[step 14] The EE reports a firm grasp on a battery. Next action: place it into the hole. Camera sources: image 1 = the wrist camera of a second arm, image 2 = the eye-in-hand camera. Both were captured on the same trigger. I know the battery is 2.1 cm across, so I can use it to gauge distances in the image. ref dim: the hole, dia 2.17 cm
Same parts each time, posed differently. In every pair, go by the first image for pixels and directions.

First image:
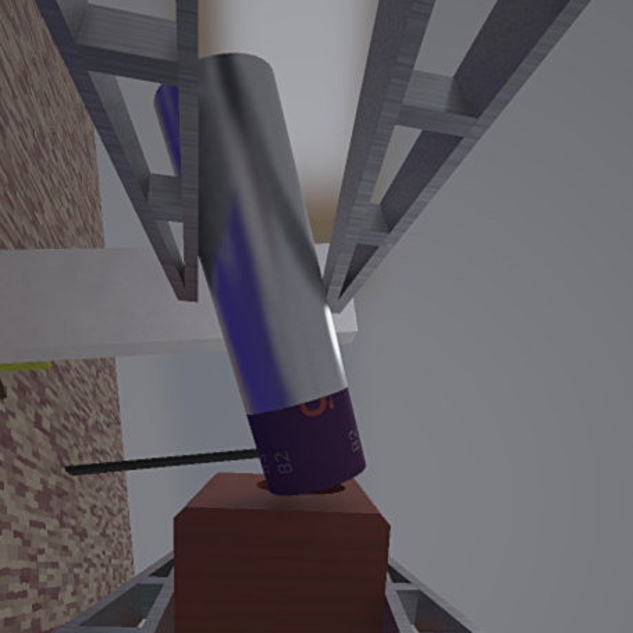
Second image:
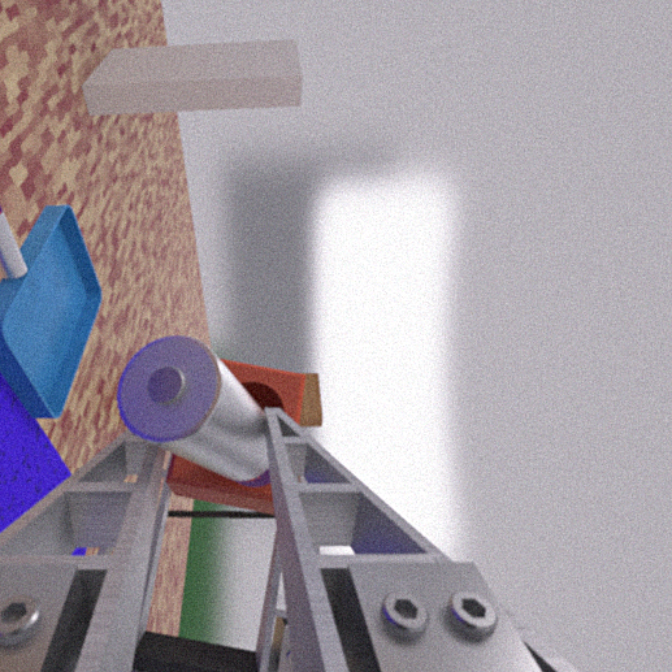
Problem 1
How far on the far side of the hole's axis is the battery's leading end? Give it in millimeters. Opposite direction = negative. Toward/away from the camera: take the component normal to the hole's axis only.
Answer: -15.0
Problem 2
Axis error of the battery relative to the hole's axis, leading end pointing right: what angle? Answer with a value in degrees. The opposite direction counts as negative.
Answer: 17

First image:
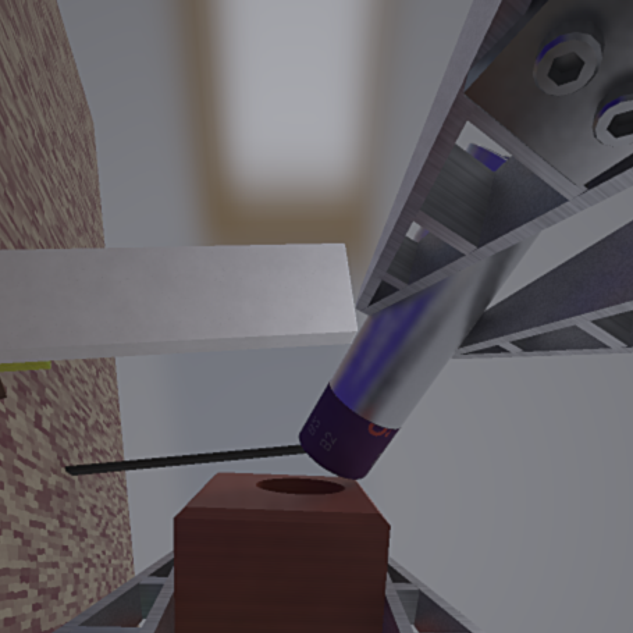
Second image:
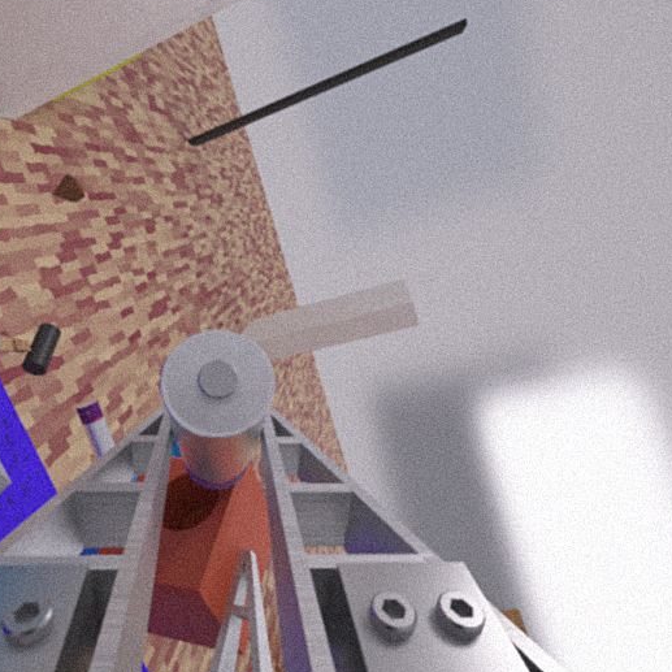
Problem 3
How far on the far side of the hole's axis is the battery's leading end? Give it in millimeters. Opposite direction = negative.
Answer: 13.2
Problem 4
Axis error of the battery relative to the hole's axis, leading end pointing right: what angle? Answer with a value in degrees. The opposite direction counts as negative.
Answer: -26

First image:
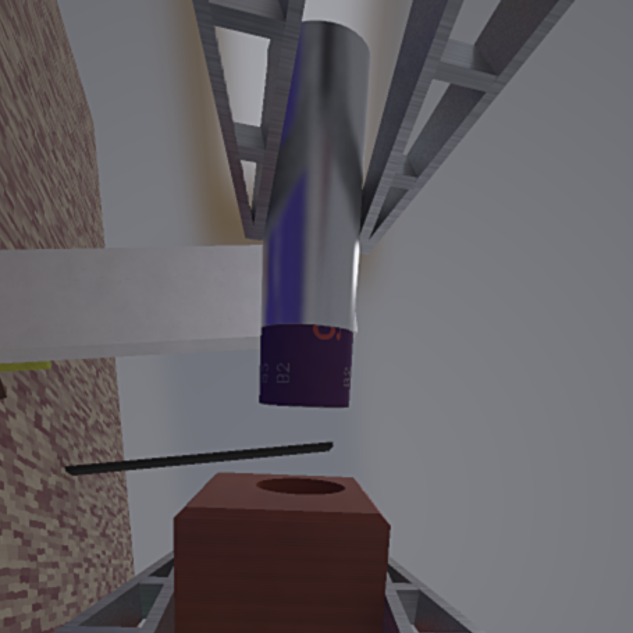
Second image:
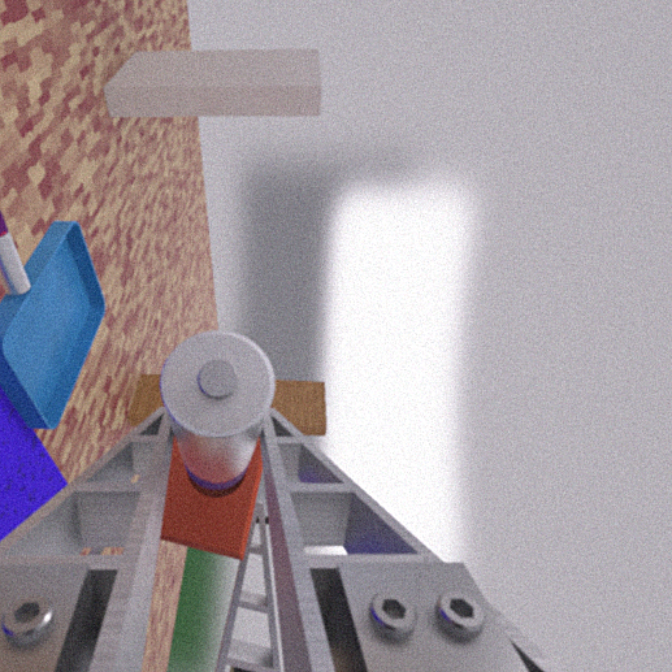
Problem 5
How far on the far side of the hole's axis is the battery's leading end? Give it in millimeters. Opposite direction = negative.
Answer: 0.0
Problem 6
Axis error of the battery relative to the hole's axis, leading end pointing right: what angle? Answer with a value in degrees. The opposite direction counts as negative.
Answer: 0

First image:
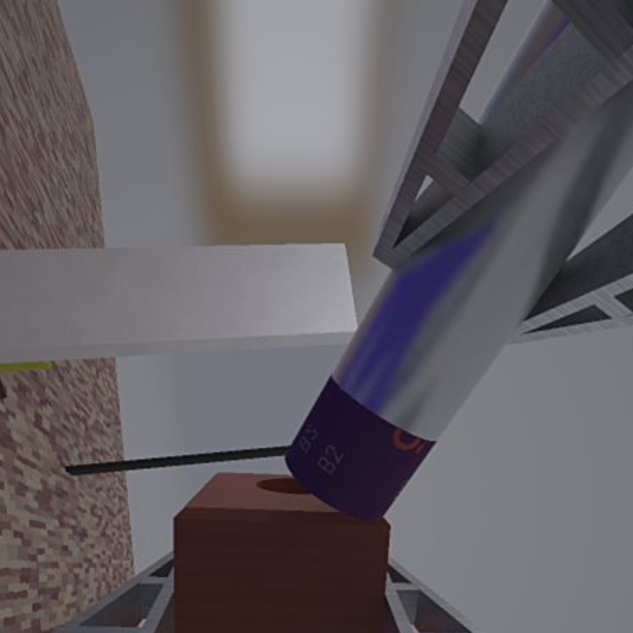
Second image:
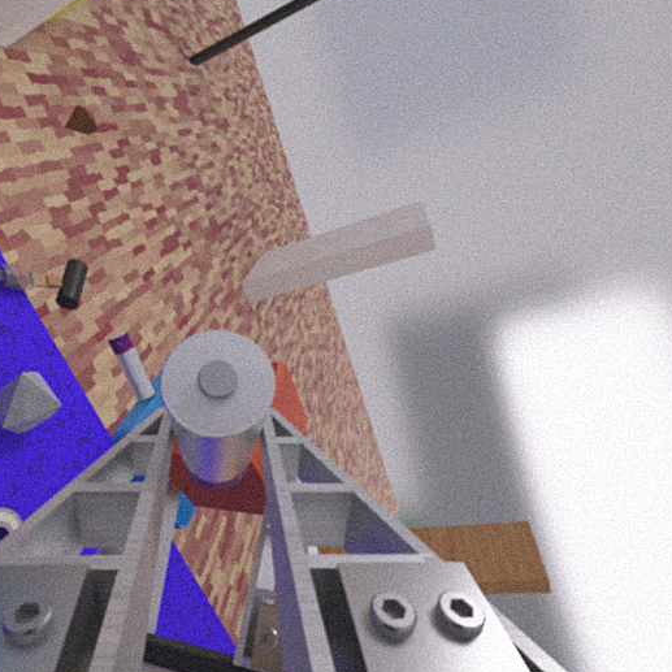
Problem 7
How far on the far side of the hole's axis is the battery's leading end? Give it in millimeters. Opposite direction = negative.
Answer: -28.6
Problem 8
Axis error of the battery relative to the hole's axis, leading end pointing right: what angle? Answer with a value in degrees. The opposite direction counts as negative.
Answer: -27

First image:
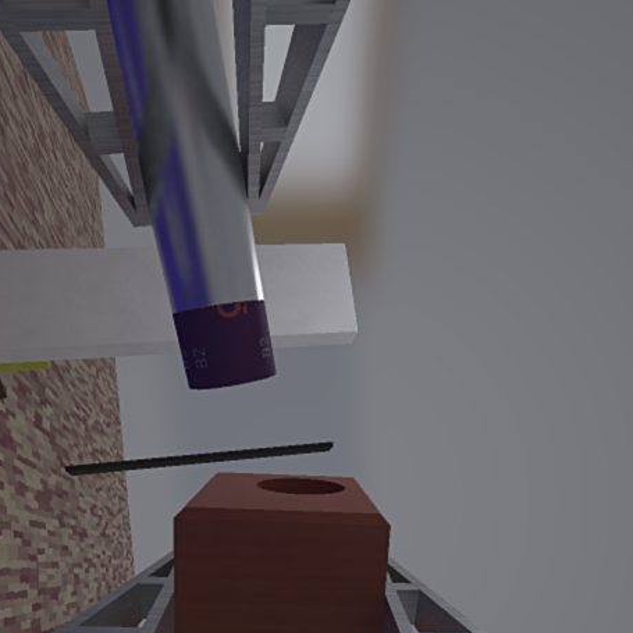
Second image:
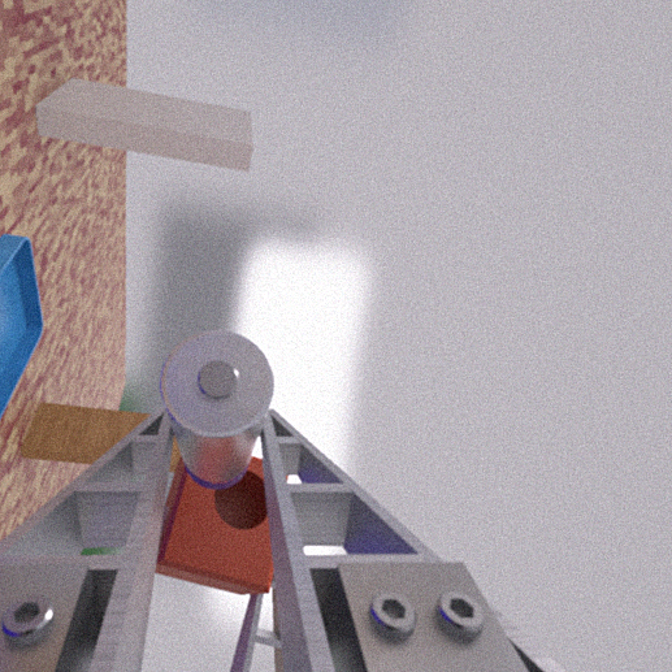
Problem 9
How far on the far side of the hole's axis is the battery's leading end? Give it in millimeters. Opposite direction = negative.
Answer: 5.3
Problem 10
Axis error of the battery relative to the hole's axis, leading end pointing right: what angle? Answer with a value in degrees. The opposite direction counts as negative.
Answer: 12

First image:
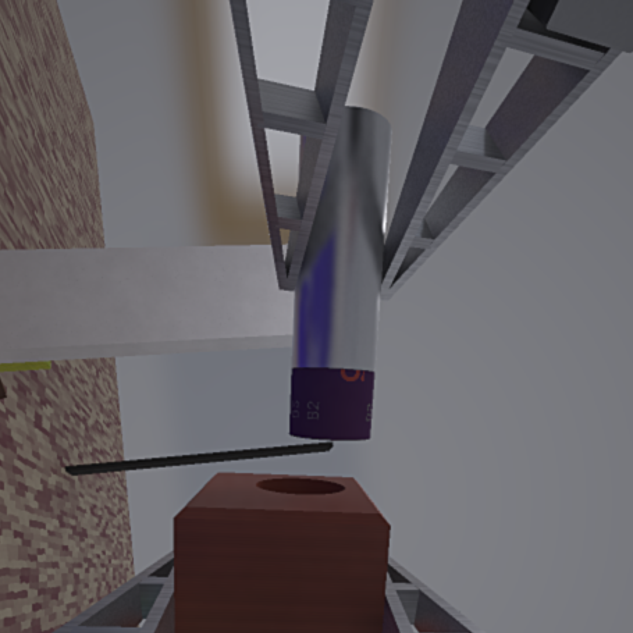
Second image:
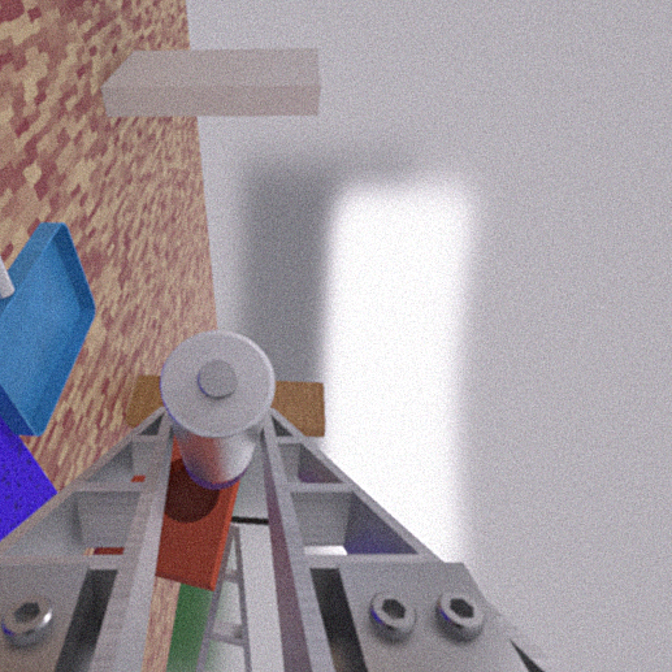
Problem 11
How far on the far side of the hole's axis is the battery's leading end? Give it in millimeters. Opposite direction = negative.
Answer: 11.2
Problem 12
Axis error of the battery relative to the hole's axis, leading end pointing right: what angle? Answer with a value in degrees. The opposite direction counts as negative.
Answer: 0
